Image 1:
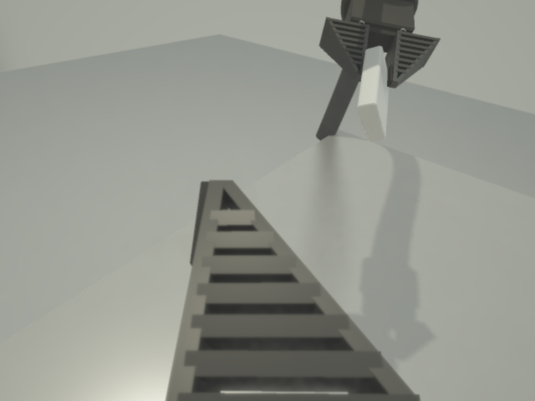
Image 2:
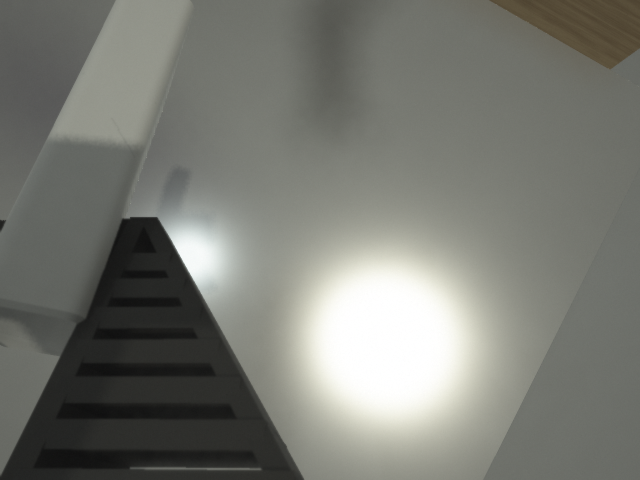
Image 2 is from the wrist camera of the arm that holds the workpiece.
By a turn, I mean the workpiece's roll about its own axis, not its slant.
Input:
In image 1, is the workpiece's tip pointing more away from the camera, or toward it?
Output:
Toward
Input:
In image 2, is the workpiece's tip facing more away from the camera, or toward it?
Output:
Away
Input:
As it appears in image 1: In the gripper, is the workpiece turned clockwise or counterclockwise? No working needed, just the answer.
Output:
Counterclockwise
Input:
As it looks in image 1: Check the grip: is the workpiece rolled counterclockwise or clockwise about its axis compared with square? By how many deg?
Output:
31° counterclockwise
